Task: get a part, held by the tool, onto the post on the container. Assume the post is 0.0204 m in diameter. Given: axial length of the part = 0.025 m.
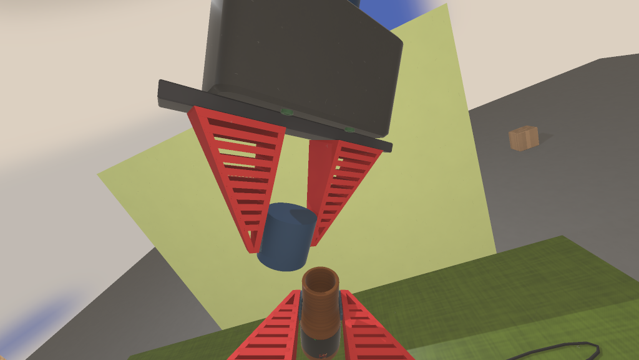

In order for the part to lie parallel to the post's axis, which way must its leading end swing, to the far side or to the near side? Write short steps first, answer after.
If it were straight, the part would be seen about 50° from end-on
It's seen about 58° from end-on
Its rear end leans 58 - 50 = 8° to the far side, so its leading end points to the near side
Final answer: far side

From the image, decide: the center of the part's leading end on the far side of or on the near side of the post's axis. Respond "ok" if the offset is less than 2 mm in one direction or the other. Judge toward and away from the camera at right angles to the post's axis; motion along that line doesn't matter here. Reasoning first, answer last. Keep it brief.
Leading end at [281, 255], post at [320, 279]
Gap along the axis ≈ 13.8 mm
Pushed straight on, it lands at [283, 275]
Its miss has a component of 6.6 px to the far side
Scale that way ≈ 1.4 px/mm
Offset = 6.6 / 1.4 = 4.7 mm
Final answer: far side

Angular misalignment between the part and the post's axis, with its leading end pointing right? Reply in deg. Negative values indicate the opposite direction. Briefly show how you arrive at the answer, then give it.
Leading end at [281, 255]
20 mm back along its center line: [289, 221]
If it were straight, that would be at [279, 223]
The difference has a component of 10.1 px right
At about 1.99 px/mm, that's 10.1 / 1.99 = 5.1 mm
Its rear end leans asin(5.1 / 20) = 15° that way, so its leading end points left
Final answer: -15
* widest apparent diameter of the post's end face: 36 px
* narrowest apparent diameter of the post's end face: 28 px
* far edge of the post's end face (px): [318, 266]
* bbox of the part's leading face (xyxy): [256, 242, 306, 271]
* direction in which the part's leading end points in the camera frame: [-0.24, 0.95, 0.21]
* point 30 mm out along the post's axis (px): [320, 233]
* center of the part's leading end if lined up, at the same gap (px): [320, 259]
